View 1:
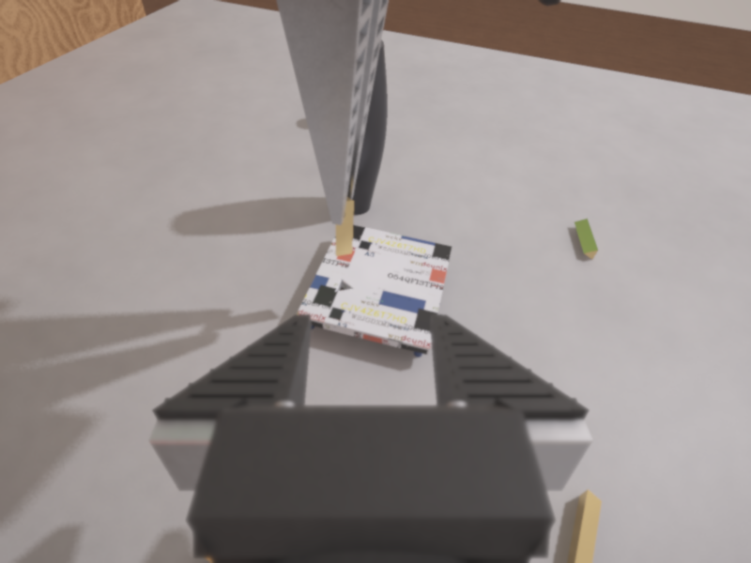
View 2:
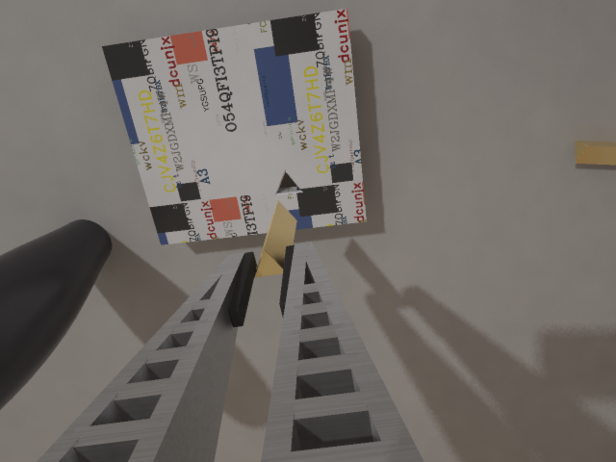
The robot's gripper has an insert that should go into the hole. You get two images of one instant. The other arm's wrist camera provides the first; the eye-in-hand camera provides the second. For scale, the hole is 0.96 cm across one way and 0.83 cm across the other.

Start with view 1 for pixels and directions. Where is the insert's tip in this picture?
(342, 251)
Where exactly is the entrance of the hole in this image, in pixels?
(343, 286)
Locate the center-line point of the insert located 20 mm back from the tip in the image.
(343, 222)
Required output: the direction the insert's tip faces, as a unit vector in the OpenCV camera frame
[-0.06, 0.68, 0.73]
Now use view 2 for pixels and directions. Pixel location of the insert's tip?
(281, 215)
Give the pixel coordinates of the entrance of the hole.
(287, 185)
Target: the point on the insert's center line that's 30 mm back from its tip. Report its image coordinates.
(270, 258)
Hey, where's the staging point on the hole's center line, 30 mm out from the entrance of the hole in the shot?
(281, 216)
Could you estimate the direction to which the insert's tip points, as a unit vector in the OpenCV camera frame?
[0.05, -0.42, 0.91]
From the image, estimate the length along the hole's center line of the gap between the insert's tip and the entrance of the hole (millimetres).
27.1 mm
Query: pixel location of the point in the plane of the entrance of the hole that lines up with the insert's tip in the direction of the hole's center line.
(286, 187)
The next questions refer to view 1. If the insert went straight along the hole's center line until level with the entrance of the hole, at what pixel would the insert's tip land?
(342, 285)
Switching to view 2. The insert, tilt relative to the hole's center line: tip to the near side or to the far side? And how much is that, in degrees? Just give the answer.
0°
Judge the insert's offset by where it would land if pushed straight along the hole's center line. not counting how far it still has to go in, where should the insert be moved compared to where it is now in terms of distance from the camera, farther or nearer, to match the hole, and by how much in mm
nearer, 0.8 mm
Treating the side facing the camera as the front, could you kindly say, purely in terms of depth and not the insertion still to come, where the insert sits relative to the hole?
Behind it
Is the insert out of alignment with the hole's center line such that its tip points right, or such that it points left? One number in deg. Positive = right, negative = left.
1
